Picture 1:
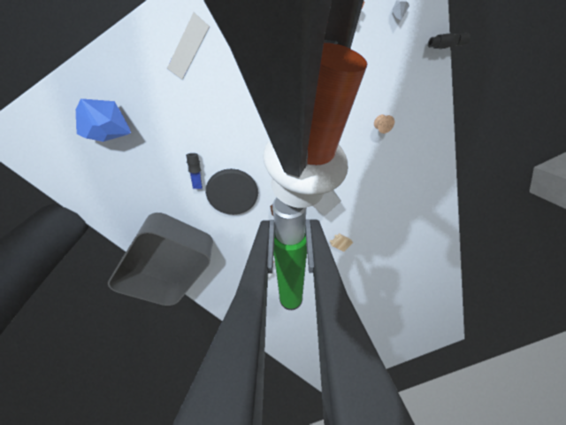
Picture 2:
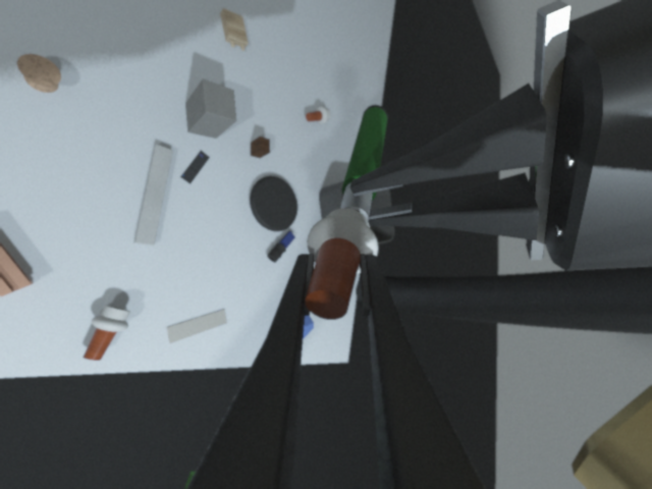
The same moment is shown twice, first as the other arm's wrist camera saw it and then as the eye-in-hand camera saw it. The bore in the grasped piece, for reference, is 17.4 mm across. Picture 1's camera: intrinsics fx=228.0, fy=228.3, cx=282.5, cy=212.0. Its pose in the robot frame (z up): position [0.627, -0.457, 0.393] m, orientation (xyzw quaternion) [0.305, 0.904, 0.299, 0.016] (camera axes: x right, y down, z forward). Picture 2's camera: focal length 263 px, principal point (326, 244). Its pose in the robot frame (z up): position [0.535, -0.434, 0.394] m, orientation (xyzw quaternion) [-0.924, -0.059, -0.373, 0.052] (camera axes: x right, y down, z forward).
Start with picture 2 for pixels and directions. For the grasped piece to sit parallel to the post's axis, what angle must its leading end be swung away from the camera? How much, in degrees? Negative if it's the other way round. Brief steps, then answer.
Leading end at (346, 228)
50 mm back along its center line: (328, 299)
If it were straight, that would be at (326, 313)
The difference has a component of 12.2 px closer to the camera
At about 1.19 px/mm, that's 12.2 / 1.19 = 10.3 mm
Its back end leans asin(10.3 / 50) = 12° that way, so its leading end points farther from the camera
Answer: -12
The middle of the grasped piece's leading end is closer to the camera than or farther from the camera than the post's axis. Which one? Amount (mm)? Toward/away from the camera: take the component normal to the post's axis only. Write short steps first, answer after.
Picture 2: leading end at (346, 228), post at (352, 219)
Picture 1: leading end at (297, 186), post at (289, 203)
Let g be the gap along the axis, d the offset away from picture 2's camera, and s the offset to the right in picture 2
s ≈ -2.4 mm
In picture 2 it looks 5.4 mm out along the axis: 0.68 g + 0.73 d + 0.01 s = 5.4
In picture 1 it looks 3.8 mm across the axis (right is positive): -0.85 d - 0.52 s = 3.8
Solving: g = 11.2 mm, d = -3.0 mm
Answer: 3.0 mm closer
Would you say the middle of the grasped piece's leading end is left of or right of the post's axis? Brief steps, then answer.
Leading end at (346, 228), post at (352, 219)
Gap along the axis ≈ 11.2 mm
Pushed straight on, it lands at (349, 214)
Its miss has a component of 4.4 px left
Scale that way ≈ 1.78 px/mm
Offset = 4.4 / 1.78 = 2.5 mm
Answer: Left
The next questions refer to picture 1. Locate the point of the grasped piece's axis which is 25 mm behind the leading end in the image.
(311, 142)
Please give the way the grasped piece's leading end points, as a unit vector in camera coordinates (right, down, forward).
[-0.15, 0.55, 0.82]
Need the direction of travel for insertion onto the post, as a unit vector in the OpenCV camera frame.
[0.03, 0.64, 0.77]
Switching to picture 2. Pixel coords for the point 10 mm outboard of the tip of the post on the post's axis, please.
(350, 231)
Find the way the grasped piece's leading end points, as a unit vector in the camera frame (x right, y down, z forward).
[0.20, -0.59, 0.79]
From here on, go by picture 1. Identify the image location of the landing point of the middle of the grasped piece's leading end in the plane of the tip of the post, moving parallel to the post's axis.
(297, 202)
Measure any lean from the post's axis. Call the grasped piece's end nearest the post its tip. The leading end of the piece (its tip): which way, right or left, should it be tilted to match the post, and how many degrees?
Right, 11°
